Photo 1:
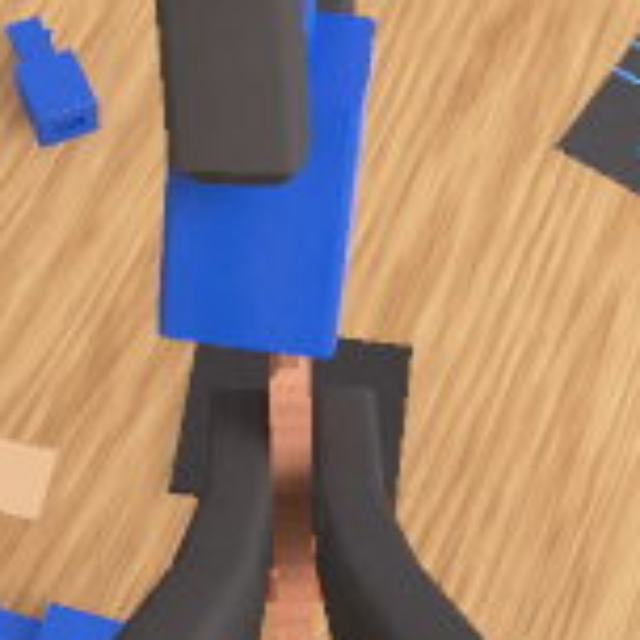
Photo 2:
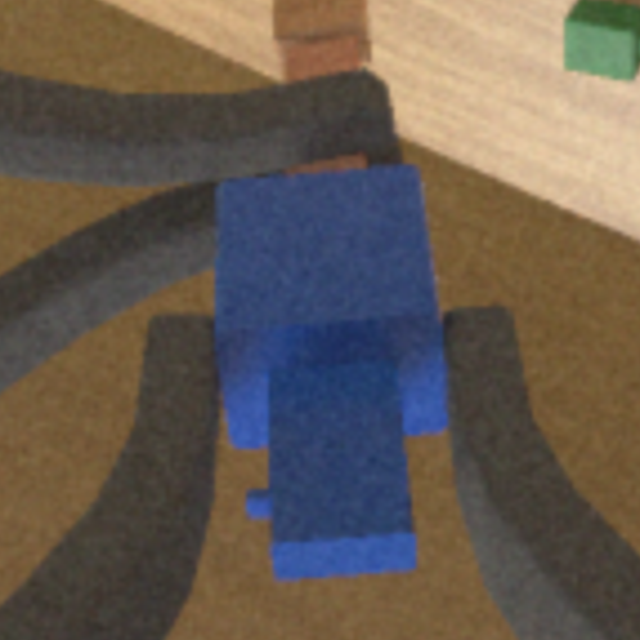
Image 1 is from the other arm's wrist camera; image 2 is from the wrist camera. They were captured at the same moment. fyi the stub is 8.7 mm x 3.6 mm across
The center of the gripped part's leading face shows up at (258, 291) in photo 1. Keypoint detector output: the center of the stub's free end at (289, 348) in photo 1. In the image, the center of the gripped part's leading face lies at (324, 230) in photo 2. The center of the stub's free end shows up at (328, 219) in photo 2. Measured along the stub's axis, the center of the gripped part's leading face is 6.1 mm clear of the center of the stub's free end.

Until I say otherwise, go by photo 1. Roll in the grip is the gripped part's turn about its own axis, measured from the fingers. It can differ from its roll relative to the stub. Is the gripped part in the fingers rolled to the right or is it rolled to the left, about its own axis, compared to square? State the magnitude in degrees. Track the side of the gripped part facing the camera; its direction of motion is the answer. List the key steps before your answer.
Across its leading end, its midline runs from (174, 280) to (342, 301)
Square in the fingers, that would run from (175, 278) to (342, 304)
So it's rolled about 3° to the right
Answer: Right, 3°
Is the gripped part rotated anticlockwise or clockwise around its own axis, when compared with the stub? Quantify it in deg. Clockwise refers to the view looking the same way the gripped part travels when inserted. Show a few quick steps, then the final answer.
Across its leading end, its midline runs from (174, 280) to (342, 301)
Matched to the stub, that would run from (173, 285) to (342, 296)
So it's rolled about 7° clockwise
Answer: Clockwise, 7°
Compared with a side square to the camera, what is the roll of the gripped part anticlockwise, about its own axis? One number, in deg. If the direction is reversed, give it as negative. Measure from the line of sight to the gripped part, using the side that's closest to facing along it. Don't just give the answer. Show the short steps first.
Across its leading end, its midline runs from (174, 280) to (342, 301)
Square to the camera, that would run from (173, 283) to (343, 298)
So it's rolled about 5° clockwise
Answer: -5
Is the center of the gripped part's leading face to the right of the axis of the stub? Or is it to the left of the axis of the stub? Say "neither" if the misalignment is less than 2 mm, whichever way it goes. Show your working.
Leading end at (258, 291), stub at (289, 348)
Gap along the axis ≈ 6.1 mm
Pushed straight on, it lands at (260, 349)
Its miss has a component of 29.0 px to the left
Scale that way ≈ 11.18 px/mm
Offset = 29.0 / 11.18 = 2.6 mm
Answer: Left
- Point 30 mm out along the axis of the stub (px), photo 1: (282, 39)
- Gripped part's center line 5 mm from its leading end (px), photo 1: (262, 242)
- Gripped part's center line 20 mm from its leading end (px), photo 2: (332, 360)
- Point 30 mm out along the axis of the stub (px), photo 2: (335, 391)
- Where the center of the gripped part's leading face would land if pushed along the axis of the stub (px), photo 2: (323, 199)
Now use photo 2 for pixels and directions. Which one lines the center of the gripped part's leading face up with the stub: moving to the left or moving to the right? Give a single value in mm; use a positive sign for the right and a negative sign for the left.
0.5
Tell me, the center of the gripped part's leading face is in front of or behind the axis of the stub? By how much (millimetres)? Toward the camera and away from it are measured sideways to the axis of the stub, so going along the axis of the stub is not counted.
In front, 2.5 mm
